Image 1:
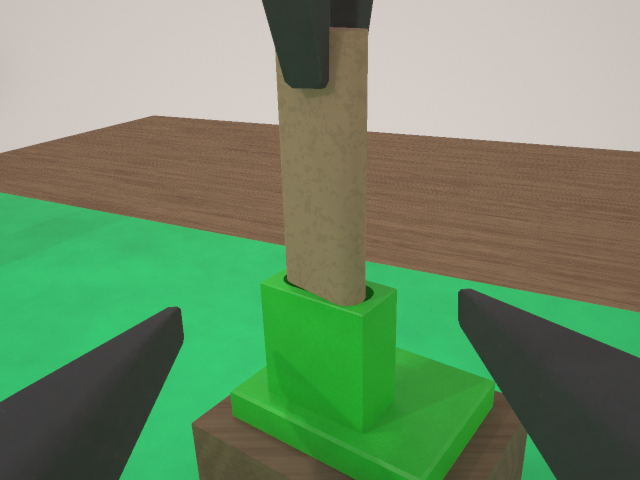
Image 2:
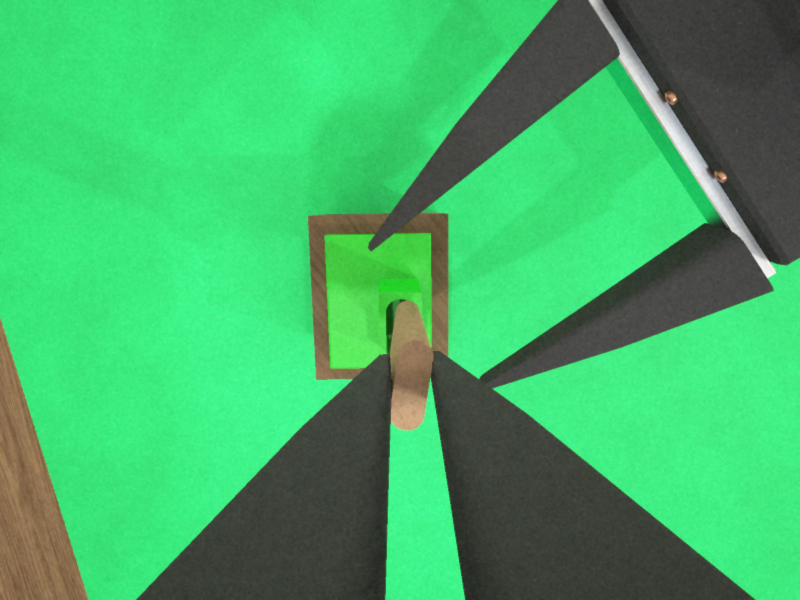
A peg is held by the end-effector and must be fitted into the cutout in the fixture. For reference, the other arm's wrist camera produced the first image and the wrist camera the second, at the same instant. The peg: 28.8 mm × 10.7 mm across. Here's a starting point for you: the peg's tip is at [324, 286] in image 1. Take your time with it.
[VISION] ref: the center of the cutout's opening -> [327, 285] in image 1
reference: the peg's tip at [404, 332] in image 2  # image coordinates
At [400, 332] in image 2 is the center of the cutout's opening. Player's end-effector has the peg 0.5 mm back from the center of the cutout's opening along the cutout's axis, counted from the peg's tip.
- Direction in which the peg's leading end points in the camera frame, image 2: [-0.03, -0.16, 0.99]
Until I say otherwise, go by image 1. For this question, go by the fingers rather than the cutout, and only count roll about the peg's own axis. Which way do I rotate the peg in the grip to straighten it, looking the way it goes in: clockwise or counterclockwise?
counterclockwise
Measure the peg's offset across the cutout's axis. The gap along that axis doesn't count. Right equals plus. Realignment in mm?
0.8 mm
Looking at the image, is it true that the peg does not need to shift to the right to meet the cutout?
No
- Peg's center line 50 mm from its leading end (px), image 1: [321, 121]
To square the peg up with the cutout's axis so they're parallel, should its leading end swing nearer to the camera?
Yes
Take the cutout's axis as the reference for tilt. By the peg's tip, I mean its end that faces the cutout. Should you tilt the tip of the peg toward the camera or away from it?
toward
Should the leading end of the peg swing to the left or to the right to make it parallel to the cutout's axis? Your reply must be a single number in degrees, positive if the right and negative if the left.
+0.4
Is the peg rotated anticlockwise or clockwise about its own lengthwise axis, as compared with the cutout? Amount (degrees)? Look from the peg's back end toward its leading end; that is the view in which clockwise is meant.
Clockwise, 8.9°
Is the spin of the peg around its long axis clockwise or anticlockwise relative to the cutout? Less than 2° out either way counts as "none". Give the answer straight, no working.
Clockwise
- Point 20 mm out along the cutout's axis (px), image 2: [400, 344]
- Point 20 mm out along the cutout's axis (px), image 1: [325, 224]
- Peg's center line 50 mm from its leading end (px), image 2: [408, 364]
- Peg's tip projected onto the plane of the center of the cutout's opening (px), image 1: [324, 288]
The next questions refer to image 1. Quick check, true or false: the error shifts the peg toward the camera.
True
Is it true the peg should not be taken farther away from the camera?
No
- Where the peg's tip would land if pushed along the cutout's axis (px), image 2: [404, 331]
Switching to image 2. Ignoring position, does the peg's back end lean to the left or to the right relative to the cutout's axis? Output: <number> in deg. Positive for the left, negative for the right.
-1.0
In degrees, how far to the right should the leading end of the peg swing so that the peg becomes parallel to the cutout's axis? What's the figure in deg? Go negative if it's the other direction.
+1.0
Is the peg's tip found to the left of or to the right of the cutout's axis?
Right
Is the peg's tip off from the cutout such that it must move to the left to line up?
Yes
